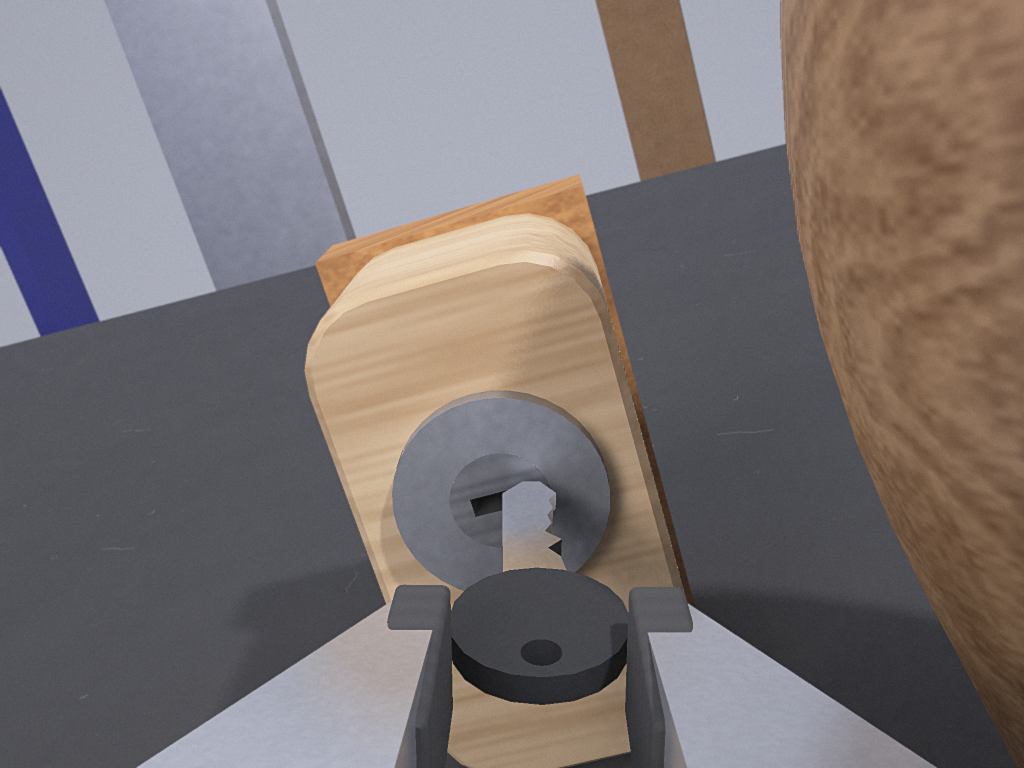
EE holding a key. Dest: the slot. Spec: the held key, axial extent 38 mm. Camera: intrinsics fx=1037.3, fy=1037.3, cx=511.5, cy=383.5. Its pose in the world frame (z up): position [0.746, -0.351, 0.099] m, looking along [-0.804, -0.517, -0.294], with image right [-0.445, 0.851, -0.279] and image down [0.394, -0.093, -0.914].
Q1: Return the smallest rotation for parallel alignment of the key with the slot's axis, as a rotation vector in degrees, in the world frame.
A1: [2, -5, -1]

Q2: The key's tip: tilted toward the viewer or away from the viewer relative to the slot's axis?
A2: toward

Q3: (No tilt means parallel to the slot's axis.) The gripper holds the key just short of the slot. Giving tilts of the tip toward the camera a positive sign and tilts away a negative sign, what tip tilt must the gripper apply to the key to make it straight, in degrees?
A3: -5°

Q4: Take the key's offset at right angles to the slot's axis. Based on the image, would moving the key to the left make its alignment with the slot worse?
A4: No

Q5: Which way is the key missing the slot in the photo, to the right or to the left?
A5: It's missing it to the right.

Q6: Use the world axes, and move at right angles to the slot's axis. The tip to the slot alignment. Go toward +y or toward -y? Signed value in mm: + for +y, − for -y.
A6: -3.9

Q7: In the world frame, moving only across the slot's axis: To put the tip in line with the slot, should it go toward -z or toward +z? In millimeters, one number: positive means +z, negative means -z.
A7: -1.2

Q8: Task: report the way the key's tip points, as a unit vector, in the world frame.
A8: [-0.89, -0.45, 0.09]

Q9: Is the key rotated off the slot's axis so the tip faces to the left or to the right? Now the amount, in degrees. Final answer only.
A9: 2° left

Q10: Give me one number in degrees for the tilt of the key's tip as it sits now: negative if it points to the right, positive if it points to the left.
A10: +2°

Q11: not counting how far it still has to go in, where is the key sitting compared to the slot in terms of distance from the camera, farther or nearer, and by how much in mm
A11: nearer, 2.5 mm

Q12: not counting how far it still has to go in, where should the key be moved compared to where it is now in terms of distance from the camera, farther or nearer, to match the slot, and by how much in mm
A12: farther, 2.5 mm

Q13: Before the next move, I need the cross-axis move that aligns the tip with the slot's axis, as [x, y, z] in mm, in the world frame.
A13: [1.9, -3.9, -1.2]

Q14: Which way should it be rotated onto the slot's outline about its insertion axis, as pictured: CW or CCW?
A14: CCW

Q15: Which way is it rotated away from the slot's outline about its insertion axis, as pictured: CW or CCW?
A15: CW

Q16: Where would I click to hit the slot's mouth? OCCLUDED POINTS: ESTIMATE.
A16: (500, 501)

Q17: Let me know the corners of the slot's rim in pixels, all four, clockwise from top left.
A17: (469, 499), (526, 485), (531, 502), (475, 516)

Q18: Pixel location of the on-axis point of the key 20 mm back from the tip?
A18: (536, 578)

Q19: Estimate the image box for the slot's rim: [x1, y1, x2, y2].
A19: [469, 485, 531, 516]

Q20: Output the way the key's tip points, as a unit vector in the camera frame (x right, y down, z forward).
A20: [-0.01, -0.39, 0.92]

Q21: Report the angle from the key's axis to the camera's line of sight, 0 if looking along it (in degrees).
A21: 29

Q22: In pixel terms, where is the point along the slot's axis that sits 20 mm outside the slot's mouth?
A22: (494, 577)

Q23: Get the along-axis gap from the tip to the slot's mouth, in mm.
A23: 1.5

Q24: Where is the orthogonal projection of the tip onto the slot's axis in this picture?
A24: (500, 505)

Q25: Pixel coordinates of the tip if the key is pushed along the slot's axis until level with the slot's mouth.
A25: (531, 484)

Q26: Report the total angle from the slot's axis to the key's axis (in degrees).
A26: 5
